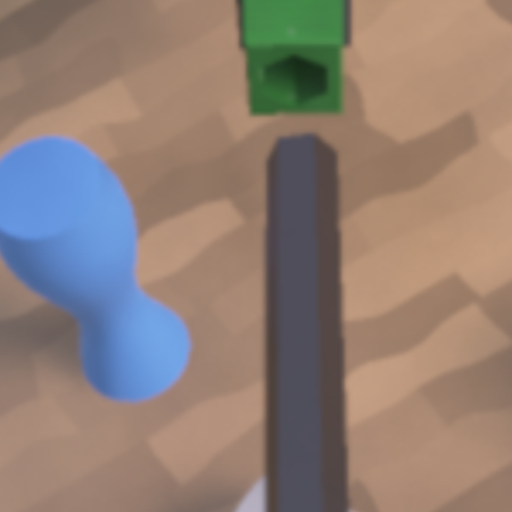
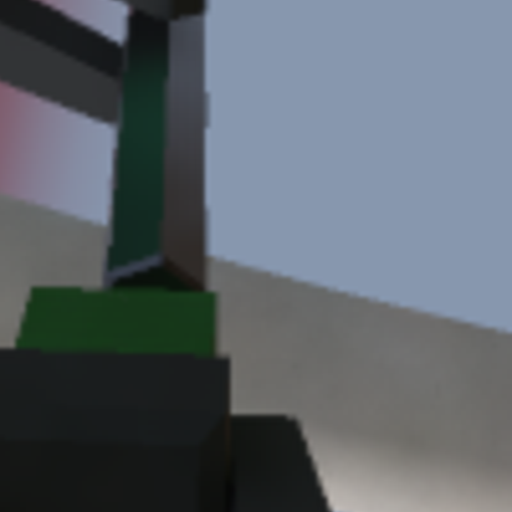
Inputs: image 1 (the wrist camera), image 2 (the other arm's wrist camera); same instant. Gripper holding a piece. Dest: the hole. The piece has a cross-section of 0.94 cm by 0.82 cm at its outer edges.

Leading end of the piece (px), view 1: (301, 153)
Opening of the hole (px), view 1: (294, 80)
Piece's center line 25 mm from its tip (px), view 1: (303, 307)
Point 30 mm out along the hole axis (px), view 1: (296, 265)
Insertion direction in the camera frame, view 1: [0.00, -0.86, 0.51]
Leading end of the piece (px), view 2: (151, 309)
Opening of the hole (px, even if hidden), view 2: (125, 363)
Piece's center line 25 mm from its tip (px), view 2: (156, 191)
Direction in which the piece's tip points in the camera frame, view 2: [-0.04, 0.36, -0.93]
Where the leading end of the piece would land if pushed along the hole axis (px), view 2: (141, 372)
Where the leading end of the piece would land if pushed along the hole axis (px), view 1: (300, 86)
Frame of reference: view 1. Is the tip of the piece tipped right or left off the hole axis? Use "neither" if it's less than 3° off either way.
neither
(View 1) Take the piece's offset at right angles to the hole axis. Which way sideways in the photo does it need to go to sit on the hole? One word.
left
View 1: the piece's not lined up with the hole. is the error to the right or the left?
to the right
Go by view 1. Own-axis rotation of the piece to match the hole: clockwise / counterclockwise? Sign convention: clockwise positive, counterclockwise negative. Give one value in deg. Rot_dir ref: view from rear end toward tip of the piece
-20.9
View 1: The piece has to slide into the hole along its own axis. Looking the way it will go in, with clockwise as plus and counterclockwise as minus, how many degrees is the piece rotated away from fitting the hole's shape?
+20.9°
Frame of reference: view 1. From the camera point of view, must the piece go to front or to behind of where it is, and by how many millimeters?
To front, 1 mm
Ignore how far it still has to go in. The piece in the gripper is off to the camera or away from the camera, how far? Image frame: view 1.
Away from the camera, 1 mm.
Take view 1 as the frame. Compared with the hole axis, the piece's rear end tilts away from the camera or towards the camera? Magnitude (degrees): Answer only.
3.1° towards
